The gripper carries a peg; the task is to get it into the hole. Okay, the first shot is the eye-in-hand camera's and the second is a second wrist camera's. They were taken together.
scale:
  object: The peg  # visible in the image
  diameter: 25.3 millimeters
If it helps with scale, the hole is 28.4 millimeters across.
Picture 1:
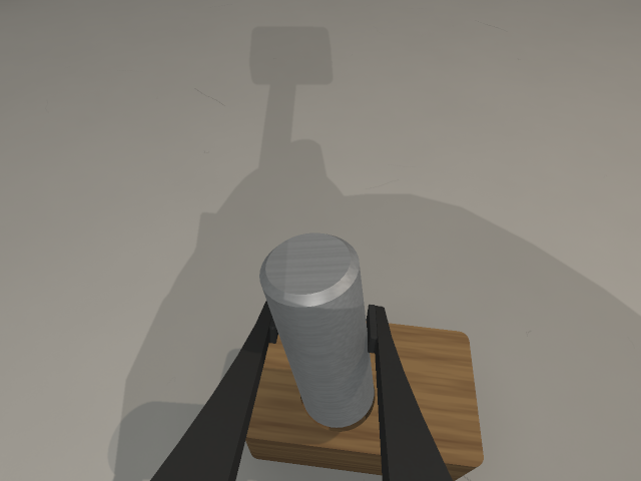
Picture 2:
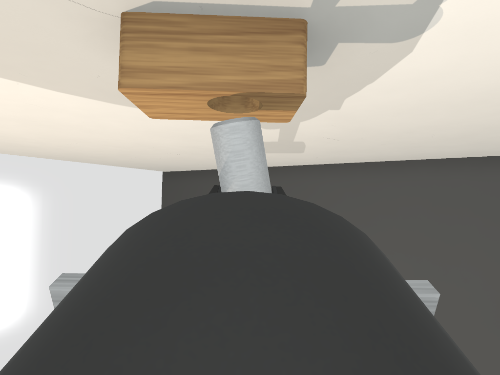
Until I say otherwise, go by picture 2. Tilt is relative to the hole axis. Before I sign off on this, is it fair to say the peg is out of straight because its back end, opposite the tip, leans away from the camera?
Yes

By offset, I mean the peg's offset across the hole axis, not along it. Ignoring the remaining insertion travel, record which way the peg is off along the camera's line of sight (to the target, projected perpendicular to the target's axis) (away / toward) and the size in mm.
Toward, 4 mm

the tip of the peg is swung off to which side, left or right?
left
